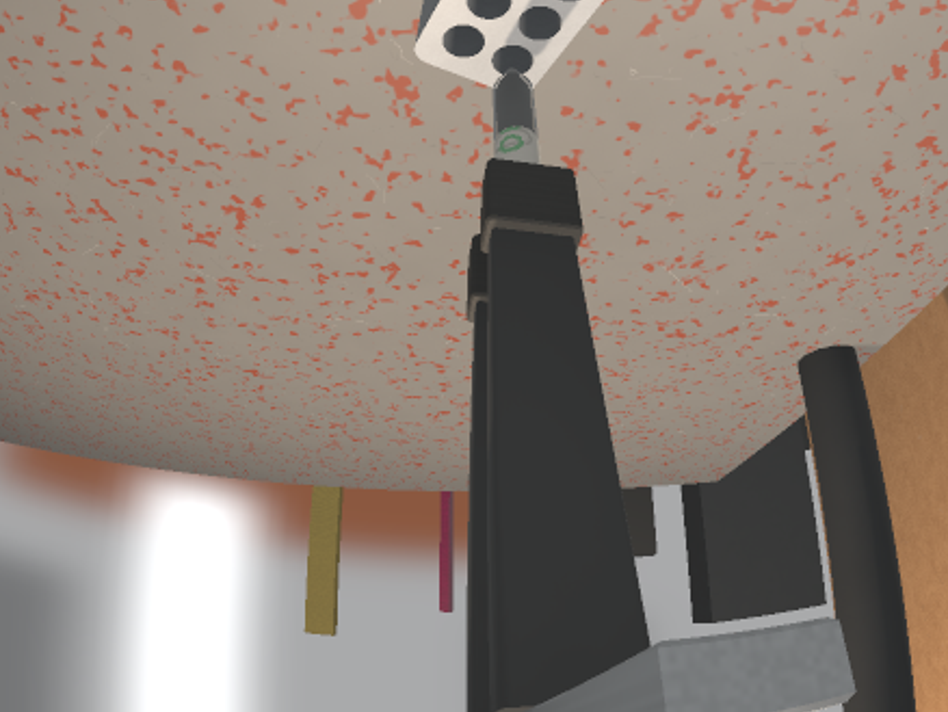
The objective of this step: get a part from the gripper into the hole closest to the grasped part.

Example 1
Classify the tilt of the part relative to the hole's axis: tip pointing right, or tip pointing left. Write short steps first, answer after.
Tip at (511, 72)
30 mm back along its center line: (515, 126)
If it were straight, that would be at (511, 144)
The difference has a component of 3.6 px right
At about 3.66 px/mm, that's 3.6 / 3.66 = 1.0 mm
Its back end leans asin(1.0 / 30) = 2° that way, so its tip points left
So: Left
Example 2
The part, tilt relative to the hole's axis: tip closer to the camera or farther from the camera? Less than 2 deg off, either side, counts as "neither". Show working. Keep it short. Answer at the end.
Tip at (511, 72)
30 mm back along its center line: (515, 126)
If it were straight, that would be at (511, 144)
The difference has a component of 16.1 px closer to the camera
At about 2.46 px/mm, that's 16.1 / 2.46 = 6.5 mm
Its back end leans asin(6.5 / 30) = 13° that way, so its tip points farther from the camera
So: Farther
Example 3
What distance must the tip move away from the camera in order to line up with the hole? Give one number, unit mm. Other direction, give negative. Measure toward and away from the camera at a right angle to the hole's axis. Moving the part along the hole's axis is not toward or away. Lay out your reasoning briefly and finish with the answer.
Tip at (511, 72), hole at (512, 60)
Gap along the axis ≈ 4.4 mm
Pushed straight in, it lands at (511, 63)
Its miss has a component of 2.2 px farther from the camera
Scale that way ≈ 2.4 px/mm
Offset = 2.2 / 2.4 = 0.9 mm
So: -0.9
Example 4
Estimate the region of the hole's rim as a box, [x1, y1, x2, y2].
[491, 45, 533, 76]
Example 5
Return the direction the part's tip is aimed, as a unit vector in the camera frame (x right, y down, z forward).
[-0.07, -0.70, 0.71]
